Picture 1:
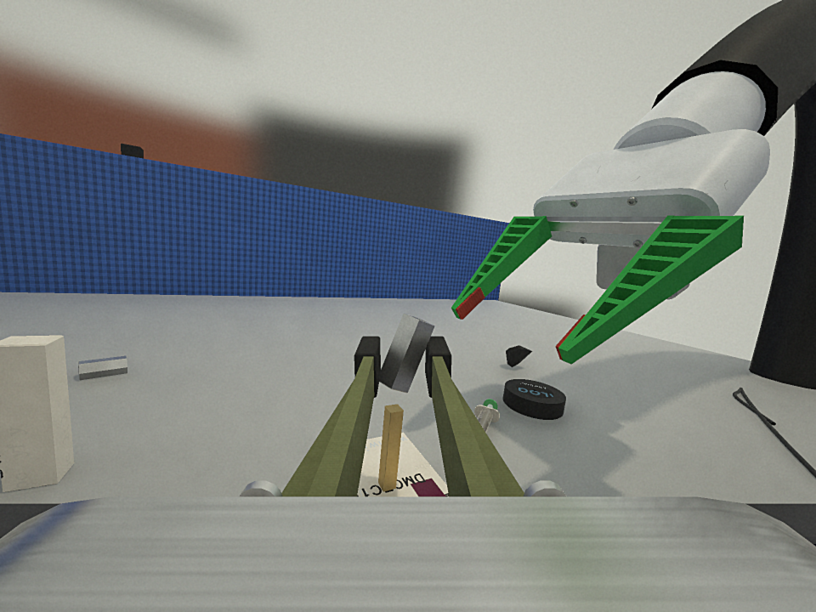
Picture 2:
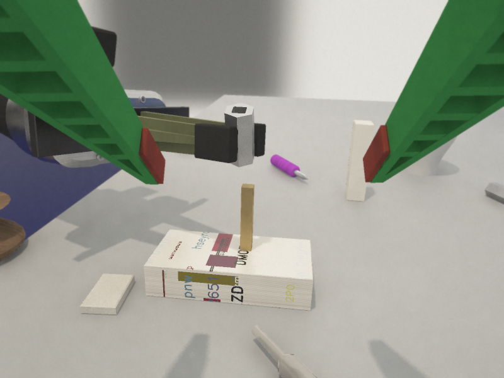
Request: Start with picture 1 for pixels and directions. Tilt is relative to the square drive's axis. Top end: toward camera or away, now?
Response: away

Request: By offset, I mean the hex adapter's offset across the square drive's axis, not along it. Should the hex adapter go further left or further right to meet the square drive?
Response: right

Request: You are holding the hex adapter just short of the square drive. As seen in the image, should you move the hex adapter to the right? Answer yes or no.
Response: Yes

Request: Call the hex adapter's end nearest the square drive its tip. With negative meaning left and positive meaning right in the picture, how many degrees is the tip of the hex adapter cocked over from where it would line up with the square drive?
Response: -17°

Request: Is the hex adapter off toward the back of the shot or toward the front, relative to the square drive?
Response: Toward the front

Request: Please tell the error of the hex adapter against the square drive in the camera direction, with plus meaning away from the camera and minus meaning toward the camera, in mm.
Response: -5.7 mm

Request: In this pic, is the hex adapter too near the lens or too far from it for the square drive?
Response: Too near
